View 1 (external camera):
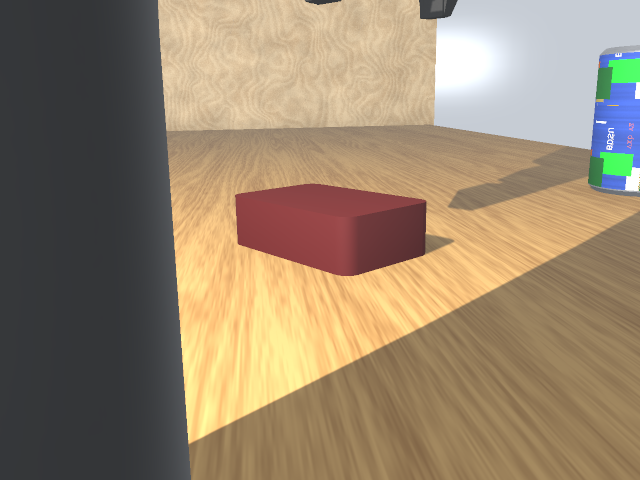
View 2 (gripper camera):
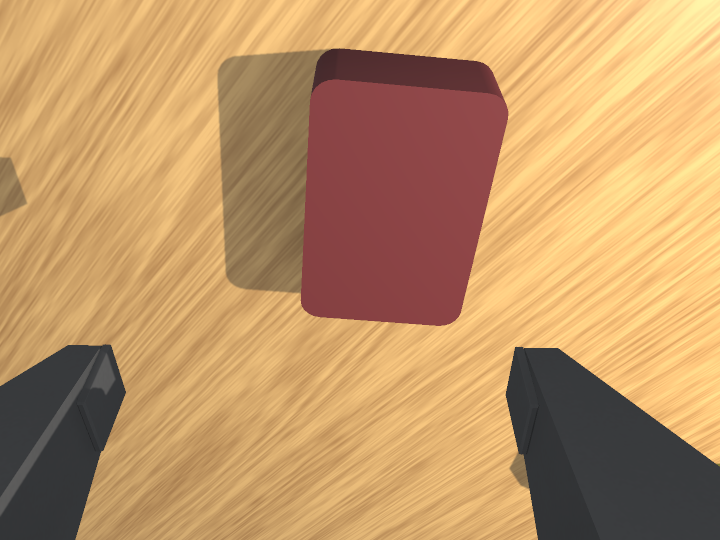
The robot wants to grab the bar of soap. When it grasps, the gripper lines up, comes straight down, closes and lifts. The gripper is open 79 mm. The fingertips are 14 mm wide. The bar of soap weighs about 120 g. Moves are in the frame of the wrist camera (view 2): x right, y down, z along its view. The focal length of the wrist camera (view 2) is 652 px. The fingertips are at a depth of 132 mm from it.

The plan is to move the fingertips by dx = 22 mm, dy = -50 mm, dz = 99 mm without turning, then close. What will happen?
It's held firmly, and lifts cleanly.
